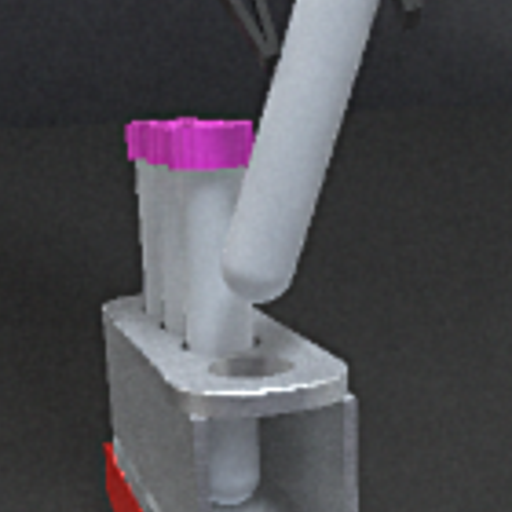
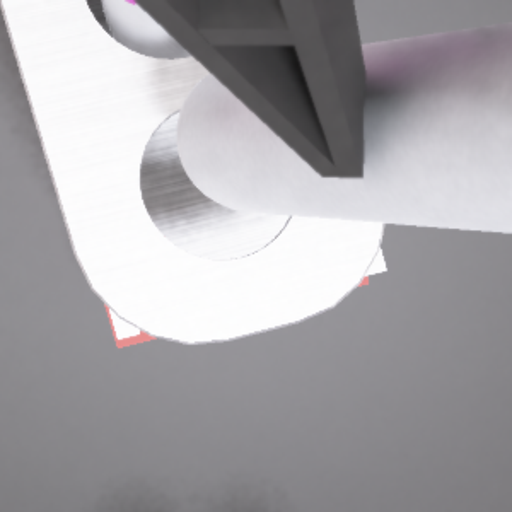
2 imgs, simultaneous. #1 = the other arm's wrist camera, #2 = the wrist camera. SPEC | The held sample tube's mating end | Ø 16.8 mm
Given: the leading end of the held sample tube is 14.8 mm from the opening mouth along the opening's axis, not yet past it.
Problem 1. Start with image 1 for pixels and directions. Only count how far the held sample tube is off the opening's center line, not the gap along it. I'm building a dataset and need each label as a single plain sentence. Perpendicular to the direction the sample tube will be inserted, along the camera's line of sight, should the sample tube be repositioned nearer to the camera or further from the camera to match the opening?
It should be repositioned nearer to the camera.
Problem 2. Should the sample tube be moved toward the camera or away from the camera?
toward the camera
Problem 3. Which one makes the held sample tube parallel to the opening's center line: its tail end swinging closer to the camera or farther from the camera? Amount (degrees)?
farther, 2 degrees
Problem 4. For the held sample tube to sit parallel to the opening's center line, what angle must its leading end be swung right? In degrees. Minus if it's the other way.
19
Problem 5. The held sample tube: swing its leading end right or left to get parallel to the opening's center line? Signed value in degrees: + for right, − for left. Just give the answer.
19
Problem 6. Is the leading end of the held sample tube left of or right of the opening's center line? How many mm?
0 mm
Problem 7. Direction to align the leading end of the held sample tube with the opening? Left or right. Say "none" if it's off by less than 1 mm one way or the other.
none
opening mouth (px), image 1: [250, 367]
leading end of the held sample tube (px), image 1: [247, 300]
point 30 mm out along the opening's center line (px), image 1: [244, 237]
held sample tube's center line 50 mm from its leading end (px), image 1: [312, 82]
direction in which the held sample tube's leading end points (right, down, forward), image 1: [-0.26, 0.92, 0.31]
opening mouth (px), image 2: [220, 180]
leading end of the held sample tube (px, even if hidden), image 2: [224, 138]
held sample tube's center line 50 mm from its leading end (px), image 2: [429, 132]
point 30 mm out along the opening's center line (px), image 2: [230, 171]
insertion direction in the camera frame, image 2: [-0.22, -0.15, 0.96]
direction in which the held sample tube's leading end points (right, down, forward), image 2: [-0.52, -0.17, 0.83]
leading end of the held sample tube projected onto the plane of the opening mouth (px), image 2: [220, 145]
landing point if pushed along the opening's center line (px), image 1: [250, 362]
